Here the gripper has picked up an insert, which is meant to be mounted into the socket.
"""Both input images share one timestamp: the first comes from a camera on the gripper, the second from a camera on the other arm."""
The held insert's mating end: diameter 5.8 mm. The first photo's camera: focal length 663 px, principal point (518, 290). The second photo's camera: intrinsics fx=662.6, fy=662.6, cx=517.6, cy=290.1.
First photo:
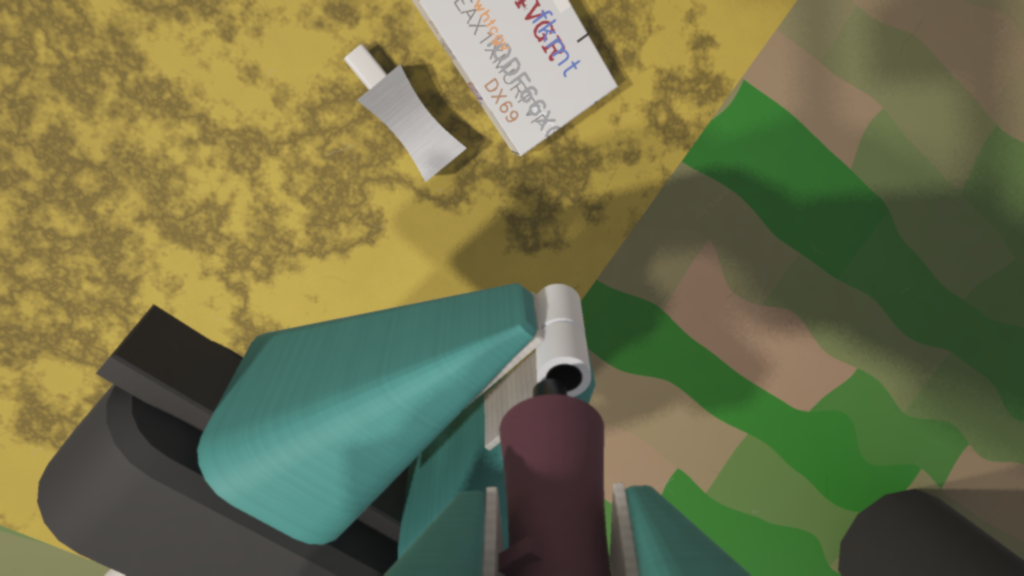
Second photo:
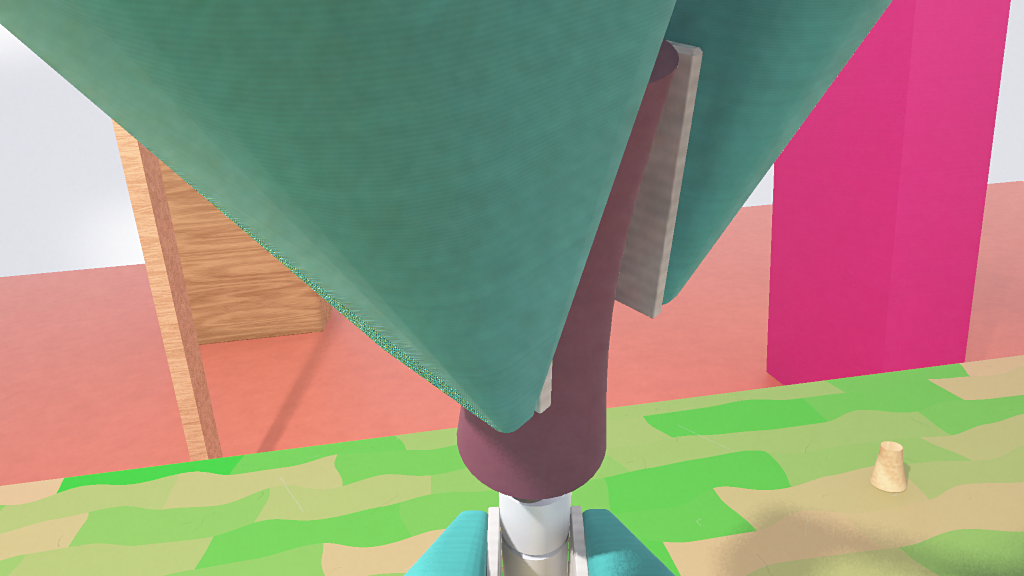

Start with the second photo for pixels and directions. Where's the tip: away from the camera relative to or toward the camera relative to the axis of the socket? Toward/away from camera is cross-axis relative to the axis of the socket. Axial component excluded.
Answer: toward
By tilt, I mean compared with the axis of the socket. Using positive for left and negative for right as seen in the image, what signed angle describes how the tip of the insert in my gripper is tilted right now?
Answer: 3°
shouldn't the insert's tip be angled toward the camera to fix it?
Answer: yes
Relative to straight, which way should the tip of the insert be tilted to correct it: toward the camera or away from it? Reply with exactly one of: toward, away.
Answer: toward
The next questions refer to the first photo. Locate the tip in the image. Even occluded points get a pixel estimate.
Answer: (549, 390)
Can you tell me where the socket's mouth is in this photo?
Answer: (564, 378)
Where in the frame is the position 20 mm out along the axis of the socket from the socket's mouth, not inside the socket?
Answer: (572, 467)
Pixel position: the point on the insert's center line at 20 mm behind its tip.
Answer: (554, 489)
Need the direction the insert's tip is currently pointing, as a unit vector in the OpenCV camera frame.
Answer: [0.00, -0.60, 0.80]
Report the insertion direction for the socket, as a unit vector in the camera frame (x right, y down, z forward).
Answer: [0.00, -0.54, 0.84]
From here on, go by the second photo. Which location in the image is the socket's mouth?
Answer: (535, 475)
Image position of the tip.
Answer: (528, 483)
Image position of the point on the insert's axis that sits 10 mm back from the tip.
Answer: (532, 428)
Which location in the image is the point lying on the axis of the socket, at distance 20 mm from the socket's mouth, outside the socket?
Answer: (535, 354)
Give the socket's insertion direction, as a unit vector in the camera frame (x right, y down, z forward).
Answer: [0.01, 0.81, 0.59]
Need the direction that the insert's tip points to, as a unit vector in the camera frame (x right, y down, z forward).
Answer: [-0.04, 0.78, 0.62]
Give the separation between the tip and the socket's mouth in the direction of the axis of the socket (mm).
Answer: 2 mm
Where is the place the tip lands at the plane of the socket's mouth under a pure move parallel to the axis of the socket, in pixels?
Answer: (528, 493)
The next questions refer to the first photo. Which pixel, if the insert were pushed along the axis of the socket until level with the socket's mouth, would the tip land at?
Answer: (549, 383)
